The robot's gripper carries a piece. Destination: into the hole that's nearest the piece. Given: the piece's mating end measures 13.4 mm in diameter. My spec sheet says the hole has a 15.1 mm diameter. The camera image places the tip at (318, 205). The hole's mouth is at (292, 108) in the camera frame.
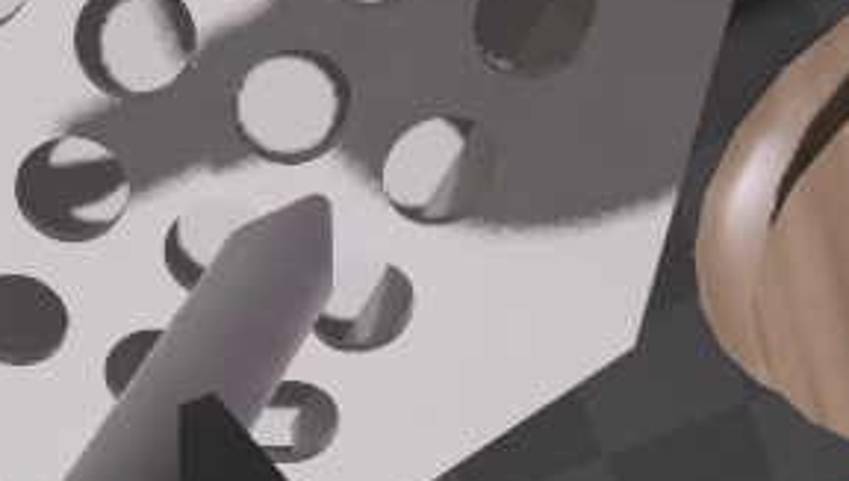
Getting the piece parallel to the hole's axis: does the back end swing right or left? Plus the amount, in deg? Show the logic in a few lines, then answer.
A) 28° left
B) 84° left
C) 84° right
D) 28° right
Tip at (318, 205)
30 mm back along its center line: (208, 378)
If it were straight, that would be at (341, 341)
The difference has a component of 139.3 px left
At about 9.87 px/mm, that's 139.3 / 9.87 = 14.1 mm
Its back end leans asin(14.1 / 30) = 28° that way, so its tip points right
Final answer: D
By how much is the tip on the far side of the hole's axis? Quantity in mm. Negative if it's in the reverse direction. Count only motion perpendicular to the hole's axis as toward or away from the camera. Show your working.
Tip at (318, 205), hole at (292, 108)
Gap along the axis ≈ 19.5 mm
Pushed straight in, it lands at (307, 136)
Its miss has a component of 29.9 px farther from the camera
Scale that way ≈ 7.5 px/mm
Offset = 29.9 / 7.5 = 4.0 mm
Final answer: 4.0
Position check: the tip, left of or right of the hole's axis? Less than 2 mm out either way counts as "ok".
ok
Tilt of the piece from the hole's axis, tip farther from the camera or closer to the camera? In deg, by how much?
9° closer
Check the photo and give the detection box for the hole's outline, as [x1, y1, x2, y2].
[232, 49, 352, 165]
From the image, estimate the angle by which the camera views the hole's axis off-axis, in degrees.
23
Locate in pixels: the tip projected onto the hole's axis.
(302, 176)
